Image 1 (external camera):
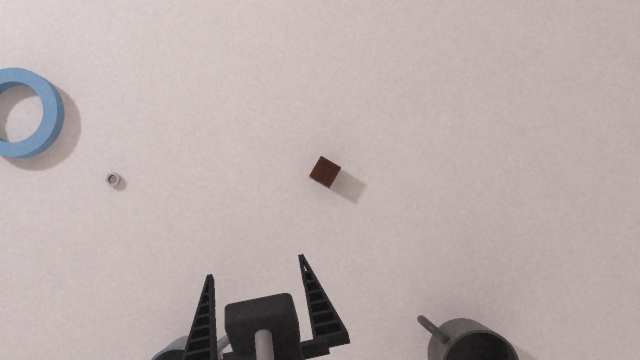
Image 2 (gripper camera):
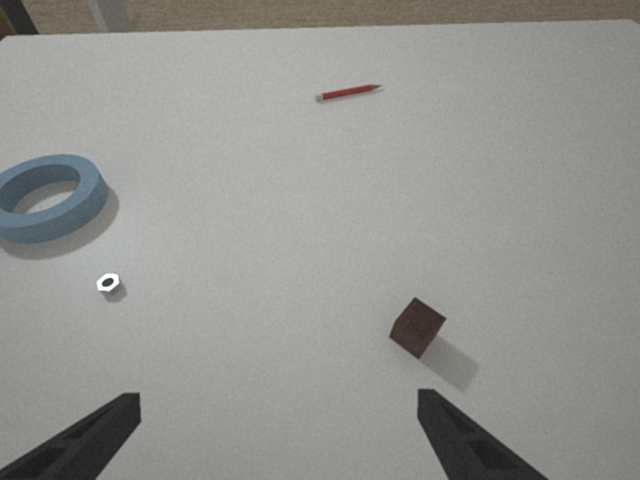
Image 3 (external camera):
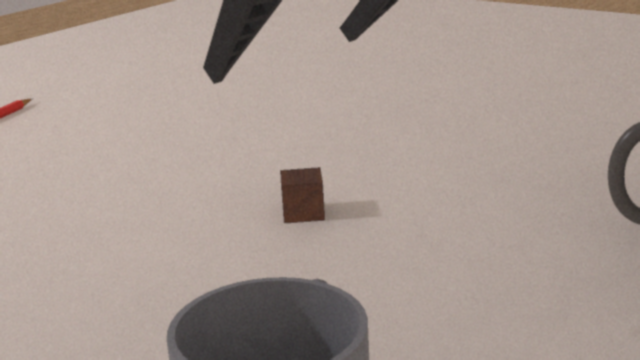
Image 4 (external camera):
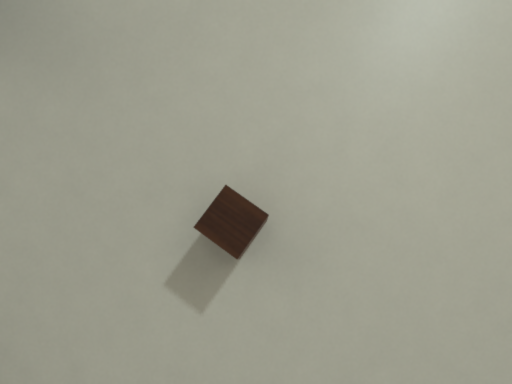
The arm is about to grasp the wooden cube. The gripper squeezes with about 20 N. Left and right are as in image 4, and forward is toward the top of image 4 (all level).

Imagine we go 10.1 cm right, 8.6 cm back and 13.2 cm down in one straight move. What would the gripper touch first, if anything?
Nothing
